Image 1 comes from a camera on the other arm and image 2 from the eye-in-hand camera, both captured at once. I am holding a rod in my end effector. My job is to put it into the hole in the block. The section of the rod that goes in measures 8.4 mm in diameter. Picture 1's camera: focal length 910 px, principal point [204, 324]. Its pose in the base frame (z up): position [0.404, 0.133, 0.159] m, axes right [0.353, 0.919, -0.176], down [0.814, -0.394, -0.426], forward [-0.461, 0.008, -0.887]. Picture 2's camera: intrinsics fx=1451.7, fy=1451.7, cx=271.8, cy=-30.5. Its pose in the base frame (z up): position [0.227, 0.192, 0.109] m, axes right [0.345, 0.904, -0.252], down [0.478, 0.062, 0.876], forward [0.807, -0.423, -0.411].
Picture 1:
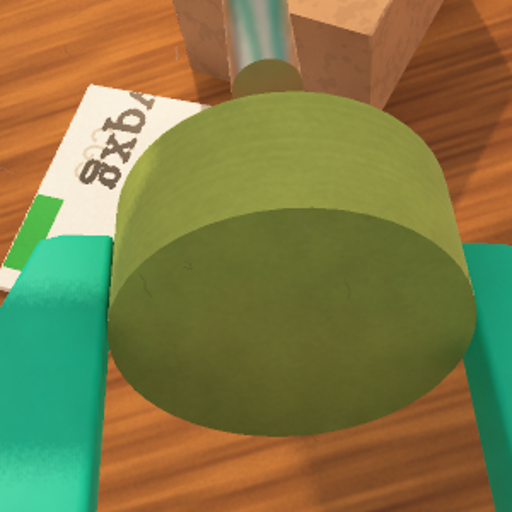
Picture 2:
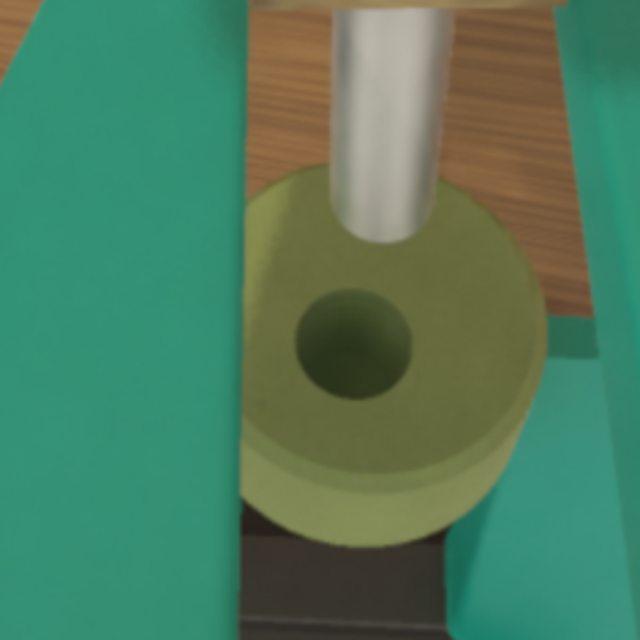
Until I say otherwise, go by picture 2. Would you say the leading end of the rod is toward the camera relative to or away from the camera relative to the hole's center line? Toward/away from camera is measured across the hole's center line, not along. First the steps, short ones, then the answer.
Picture 2: tip at [382, 196], hole at [353, 342]
Picture 1: tip at [267, 89], hole at [270, 192]
Let g be the gap along the axis, d the offset away from picture 2's camera, and s the offset to the right in picture 2
s ≈ 0.6 mm
In picture 2 it looks 11.9 mm out along the axis: 0.41 g + 0.91 d = 11.9
In picture 1 it looks 12.1 mm out along the axis: 0.68 g - 0.73 d - 0.01 s = 12.1
Solving: g = 21.5 mm, d = 3.4 mm
Final answer: Away

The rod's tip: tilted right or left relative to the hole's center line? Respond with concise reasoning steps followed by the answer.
Tip at [382, 196]
20 mm back along its center line: [390, 55]
If it were straight, that would be at [403, 55]
The difference has a component of 12.3 px left
At about 14.16 px/mm, that's 12.3 / 14.16 = 0.9 mm
Its rear end leans asin(0.9 / 20) = 3° that way, so its tip points right
Final answer: Right
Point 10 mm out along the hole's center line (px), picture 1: [265, 128]
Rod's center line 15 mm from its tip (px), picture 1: [256, 17]
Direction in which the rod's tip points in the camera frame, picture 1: [0.05, 0.78, -0.63]
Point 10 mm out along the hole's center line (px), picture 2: [360, 294]
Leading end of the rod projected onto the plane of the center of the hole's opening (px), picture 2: [364, 309]
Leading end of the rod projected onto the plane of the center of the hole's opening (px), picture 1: [277, 216]

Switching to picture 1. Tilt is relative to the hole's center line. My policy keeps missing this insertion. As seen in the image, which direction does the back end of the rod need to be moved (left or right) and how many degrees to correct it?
Right, 2 degrees

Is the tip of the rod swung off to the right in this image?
Yes.
